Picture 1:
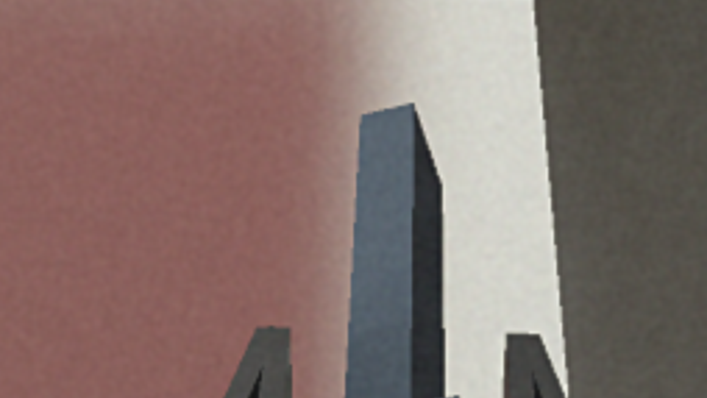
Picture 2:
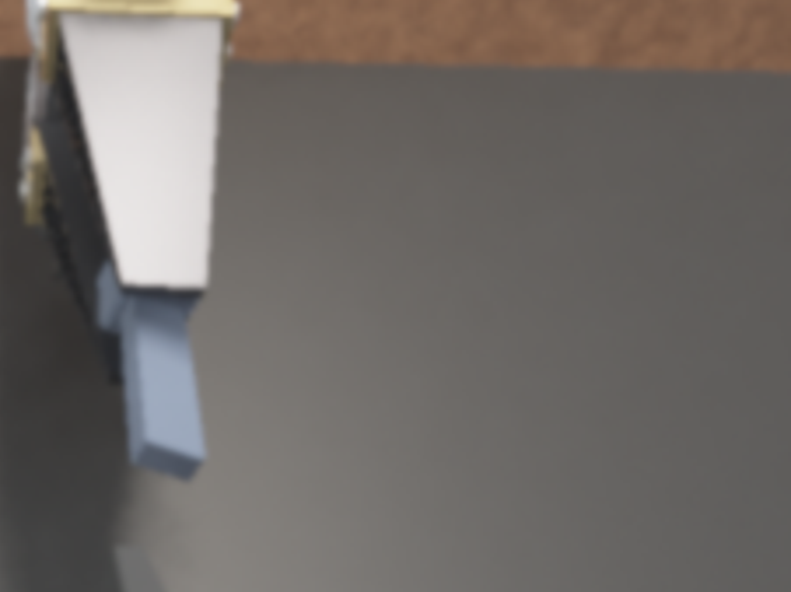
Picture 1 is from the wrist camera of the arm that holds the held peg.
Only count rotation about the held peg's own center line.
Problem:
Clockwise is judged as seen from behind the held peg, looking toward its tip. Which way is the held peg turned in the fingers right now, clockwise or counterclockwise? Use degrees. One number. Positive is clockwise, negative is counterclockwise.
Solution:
-17
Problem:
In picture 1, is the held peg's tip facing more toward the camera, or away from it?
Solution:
away
